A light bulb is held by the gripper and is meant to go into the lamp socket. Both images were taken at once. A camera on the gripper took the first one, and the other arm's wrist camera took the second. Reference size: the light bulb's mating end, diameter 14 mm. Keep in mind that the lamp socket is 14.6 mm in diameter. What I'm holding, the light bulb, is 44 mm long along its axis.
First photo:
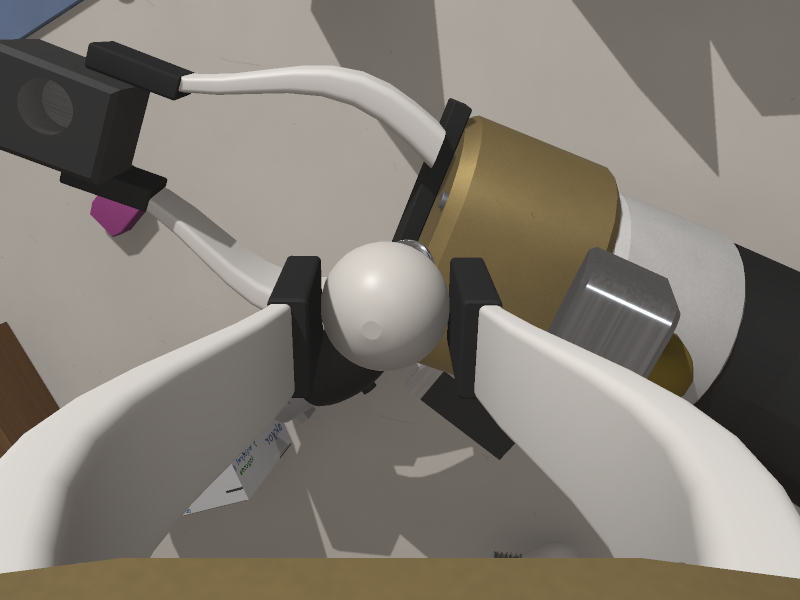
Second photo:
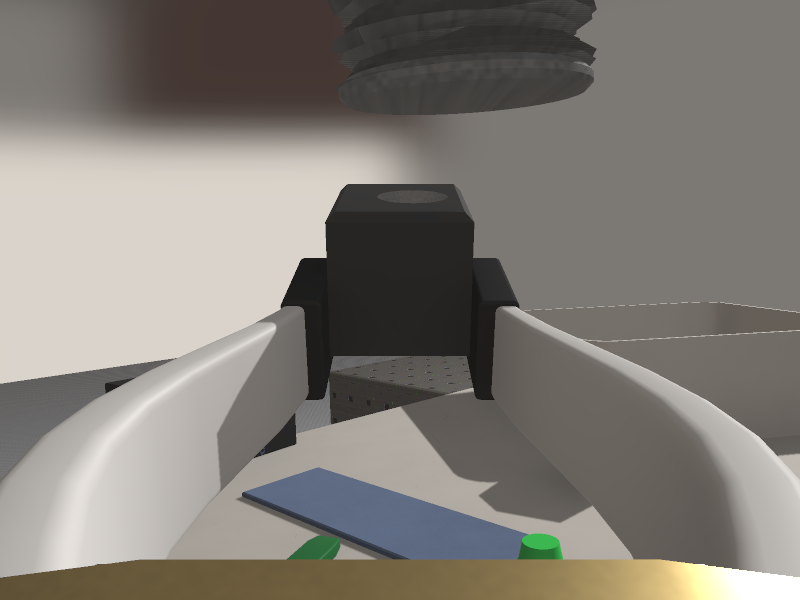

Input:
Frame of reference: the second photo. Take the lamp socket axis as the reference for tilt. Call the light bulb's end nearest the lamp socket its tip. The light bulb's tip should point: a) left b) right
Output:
a
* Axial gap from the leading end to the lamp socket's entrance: 24.4 mm
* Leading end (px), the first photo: [408, 264]
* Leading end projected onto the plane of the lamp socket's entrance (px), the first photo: [406, 238]
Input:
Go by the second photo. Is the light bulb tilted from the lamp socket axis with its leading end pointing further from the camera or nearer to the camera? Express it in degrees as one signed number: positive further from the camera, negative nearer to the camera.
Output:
-11
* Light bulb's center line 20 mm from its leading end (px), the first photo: [394, 289]
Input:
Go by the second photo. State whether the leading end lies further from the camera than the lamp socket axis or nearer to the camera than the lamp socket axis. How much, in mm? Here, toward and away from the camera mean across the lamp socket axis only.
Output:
103.4 mm nearer
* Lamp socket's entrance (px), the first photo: [45, 106]
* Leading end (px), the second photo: [464, 99]
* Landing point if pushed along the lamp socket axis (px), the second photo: [452, 488]
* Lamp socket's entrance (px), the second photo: [412, 196]
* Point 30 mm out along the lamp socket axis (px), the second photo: [413, 42]
